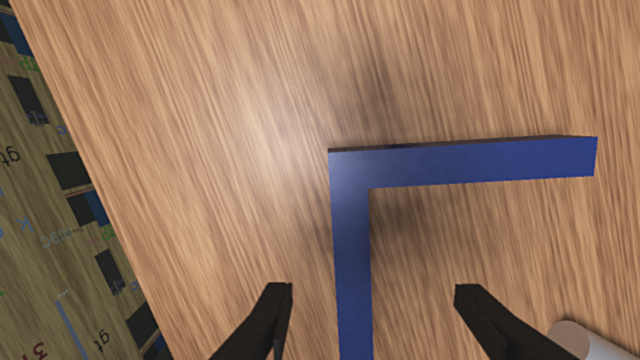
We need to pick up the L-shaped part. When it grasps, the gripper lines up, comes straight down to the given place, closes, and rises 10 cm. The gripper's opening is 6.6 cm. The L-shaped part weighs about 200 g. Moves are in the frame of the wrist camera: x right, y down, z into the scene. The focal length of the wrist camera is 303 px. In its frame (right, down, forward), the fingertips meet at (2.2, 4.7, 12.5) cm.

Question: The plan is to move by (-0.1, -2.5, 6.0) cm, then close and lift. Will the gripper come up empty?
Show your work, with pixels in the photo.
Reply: Open fingertips: (299, 215) and (407, 215)
Their height above the table: 3.7 cm
Way in: clear.
Between the pads: nothing. They close 0.3 cm short of it.
Answer: Yes.

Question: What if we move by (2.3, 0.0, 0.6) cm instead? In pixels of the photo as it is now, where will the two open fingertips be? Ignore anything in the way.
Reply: (346, 288) and (501, 289)

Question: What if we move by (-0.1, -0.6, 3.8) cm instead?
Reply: (296, 255) and (419, 255)
